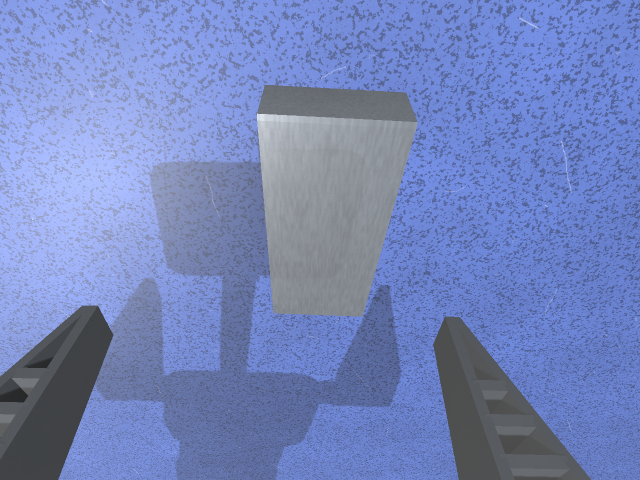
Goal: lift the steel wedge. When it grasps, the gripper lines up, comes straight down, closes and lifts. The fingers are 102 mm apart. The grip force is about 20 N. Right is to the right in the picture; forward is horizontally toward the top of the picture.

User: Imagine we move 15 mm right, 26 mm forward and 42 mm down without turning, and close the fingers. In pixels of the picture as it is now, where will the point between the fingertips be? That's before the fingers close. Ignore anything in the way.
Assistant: [322, 177]

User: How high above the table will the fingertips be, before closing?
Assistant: 10 mm

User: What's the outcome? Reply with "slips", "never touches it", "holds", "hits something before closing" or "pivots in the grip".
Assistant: holds

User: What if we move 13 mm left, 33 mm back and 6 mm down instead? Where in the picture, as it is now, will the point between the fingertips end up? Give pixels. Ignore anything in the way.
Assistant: [247, 365]

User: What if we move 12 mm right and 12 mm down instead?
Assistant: [313, 296]

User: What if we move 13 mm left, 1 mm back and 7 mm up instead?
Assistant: [229, 348]

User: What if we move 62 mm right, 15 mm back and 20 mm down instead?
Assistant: [449, 305]
